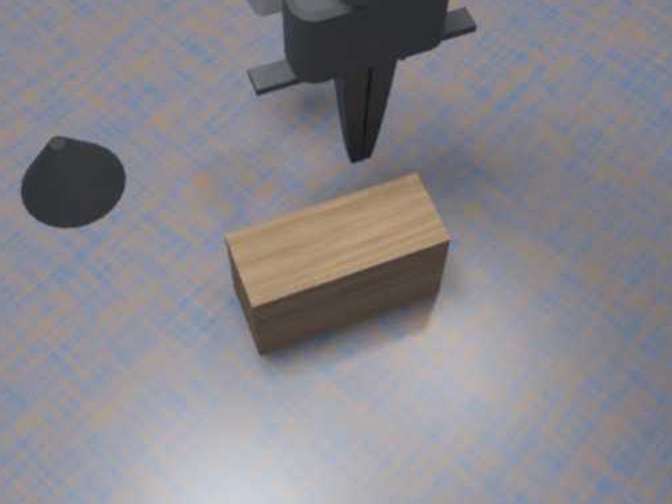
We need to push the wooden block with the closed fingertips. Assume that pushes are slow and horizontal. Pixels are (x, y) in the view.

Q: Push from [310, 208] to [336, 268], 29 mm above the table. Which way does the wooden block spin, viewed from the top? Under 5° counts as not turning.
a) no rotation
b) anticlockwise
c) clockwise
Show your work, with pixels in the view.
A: In the view, it goes mostly down.
The center of mass is at [337, 264]. Projected to the push's height, it's at [337, 269].
The push's line passes through the center of mass.
Pushing down, through the center of mass, slides it with almost no turn.
Answer: a
